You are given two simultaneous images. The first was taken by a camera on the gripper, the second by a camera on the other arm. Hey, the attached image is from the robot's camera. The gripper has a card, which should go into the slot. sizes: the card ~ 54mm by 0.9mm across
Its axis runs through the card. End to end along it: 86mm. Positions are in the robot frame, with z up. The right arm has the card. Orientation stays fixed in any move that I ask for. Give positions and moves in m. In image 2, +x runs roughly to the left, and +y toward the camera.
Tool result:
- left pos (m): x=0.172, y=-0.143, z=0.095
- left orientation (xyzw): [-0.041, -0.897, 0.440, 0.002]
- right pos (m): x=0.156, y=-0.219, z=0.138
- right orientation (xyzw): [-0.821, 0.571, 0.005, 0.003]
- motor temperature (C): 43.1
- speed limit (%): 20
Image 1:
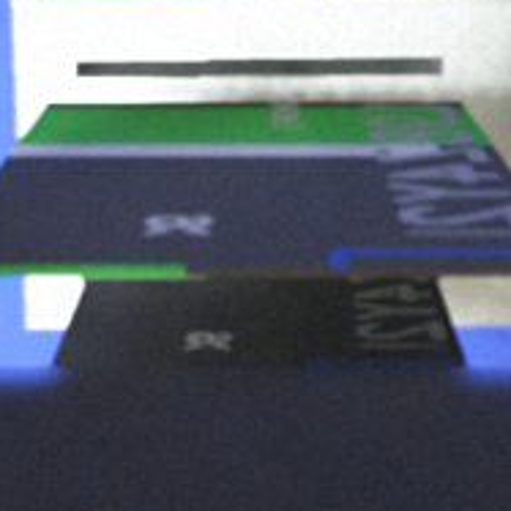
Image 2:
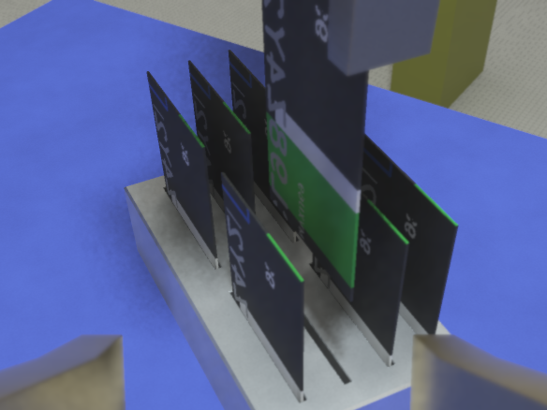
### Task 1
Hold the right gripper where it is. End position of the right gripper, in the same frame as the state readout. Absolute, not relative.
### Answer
x=0.156, y=-0.219, z=0.138
